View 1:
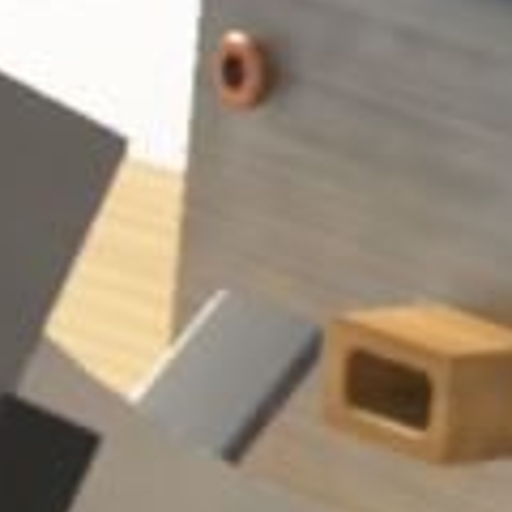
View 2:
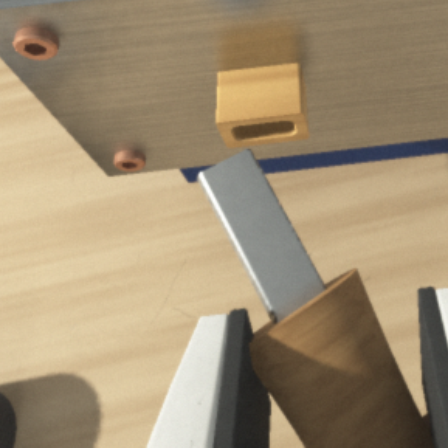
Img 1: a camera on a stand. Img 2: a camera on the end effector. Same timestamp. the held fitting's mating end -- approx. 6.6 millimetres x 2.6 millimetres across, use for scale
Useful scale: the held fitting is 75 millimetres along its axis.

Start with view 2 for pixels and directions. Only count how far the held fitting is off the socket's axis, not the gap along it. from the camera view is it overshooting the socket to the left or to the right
to the left

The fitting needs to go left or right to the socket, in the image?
Right

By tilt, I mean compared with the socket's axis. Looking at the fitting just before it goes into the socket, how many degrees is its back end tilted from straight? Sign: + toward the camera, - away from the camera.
-20°

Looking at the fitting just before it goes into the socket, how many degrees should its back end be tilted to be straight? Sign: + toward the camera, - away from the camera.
+20°

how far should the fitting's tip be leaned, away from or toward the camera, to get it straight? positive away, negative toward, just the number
+20°

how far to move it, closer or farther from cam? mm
farther, 2.5 mm

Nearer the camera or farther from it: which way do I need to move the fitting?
Farther from it.

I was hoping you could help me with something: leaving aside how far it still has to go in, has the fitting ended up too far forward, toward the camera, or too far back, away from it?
forward

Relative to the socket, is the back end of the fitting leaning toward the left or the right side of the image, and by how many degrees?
Toward the right side, 28 degrees
